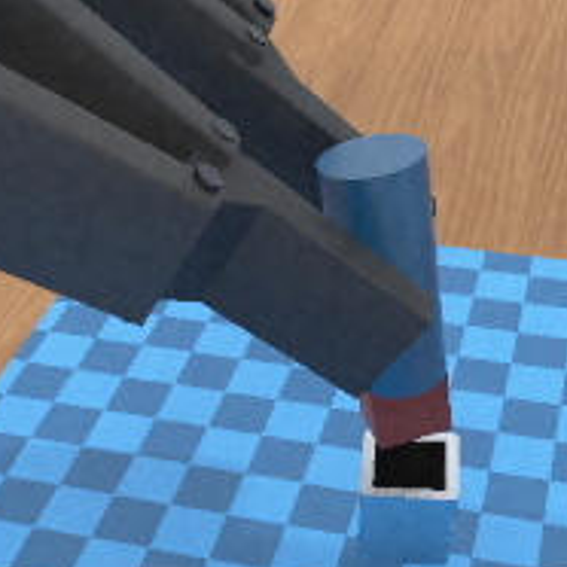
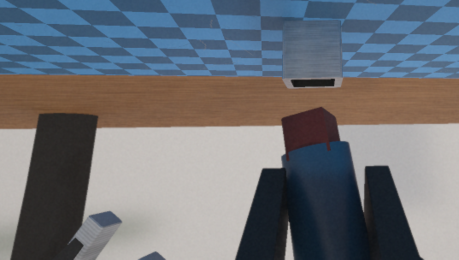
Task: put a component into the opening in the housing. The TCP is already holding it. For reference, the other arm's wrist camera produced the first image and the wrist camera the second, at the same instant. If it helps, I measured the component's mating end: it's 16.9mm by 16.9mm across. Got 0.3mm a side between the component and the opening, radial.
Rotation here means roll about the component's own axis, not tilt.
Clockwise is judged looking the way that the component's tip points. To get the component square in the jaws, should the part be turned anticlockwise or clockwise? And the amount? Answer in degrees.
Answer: Clockwise, 19°
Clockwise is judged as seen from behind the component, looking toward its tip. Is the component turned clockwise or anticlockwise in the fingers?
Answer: Anticlockwise
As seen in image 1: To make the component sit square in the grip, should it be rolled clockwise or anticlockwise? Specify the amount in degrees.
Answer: Clockwise, 19°
